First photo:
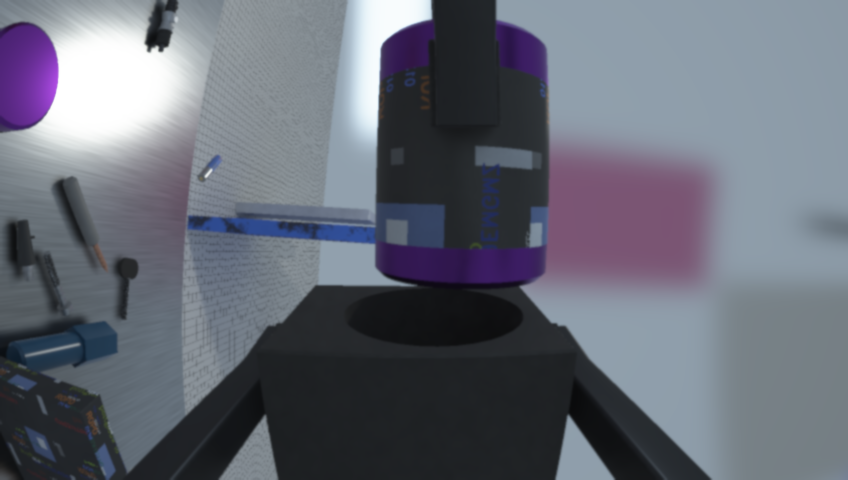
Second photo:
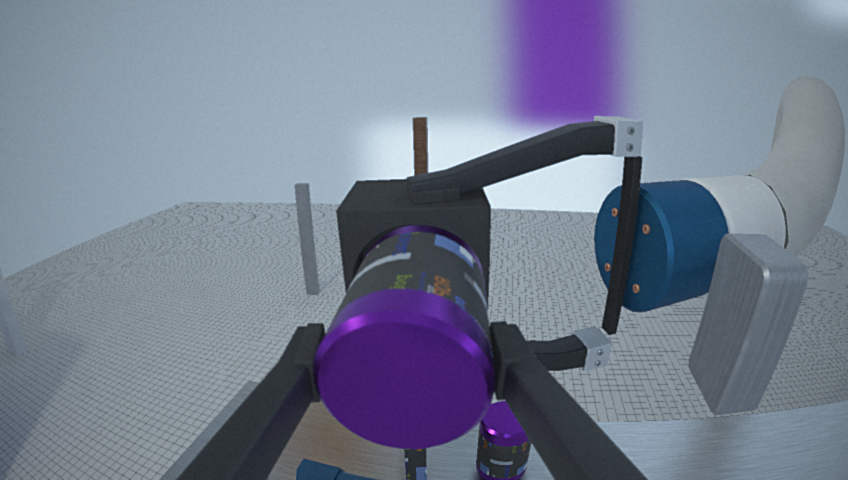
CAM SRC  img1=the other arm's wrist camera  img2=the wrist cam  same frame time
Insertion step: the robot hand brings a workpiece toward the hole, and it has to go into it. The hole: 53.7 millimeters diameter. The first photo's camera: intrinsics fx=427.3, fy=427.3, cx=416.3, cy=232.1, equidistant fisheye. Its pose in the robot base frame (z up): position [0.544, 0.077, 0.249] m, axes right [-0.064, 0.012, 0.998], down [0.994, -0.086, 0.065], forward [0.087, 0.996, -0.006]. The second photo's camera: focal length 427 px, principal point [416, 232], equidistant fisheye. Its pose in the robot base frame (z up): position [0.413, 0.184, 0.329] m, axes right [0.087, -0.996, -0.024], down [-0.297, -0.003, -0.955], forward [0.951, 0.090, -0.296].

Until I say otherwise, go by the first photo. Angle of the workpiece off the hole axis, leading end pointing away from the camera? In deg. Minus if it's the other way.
-3.6
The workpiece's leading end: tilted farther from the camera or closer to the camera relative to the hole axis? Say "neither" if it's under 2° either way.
Closer
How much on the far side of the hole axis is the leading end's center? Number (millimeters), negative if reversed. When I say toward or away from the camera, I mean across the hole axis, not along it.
-3.1
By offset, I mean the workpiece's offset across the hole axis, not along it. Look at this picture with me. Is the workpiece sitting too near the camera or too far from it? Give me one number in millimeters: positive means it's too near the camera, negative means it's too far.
+3.1 mm
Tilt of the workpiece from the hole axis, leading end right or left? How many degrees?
0.8° left
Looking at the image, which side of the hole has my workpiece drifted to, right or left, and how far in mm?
Right, 7.6 mm
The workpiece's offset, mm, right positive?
7.6 mm
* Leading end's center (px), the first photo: [460, 273]
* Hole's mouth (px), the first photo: [433, 311]
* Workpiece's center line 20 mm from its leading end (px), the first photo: [462, 203]
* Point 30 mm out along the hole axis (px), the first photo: [434, 211]
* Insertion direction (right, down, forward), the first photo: [0.00, 0.99, 0.14]
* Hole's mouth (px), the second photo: [414, 283]
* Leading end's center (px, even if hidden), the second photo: [422, 281]
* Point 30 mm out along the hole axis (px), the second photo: [411, 321]
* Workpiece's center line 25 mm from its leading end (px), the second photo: [415, 314]
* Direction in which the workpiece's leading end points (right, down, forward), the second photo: [0.09, -0.34, 0.94]
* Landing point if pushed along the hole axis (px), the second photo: [422, 267]
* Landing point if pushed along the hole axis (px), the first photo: [459, 315]
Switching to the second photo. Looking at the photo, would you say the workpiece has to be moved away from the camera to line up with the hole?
Yes
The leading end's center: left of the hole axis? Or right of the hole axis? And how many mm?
2.9 mm right
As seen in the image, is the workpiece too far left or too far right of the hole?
Too far right
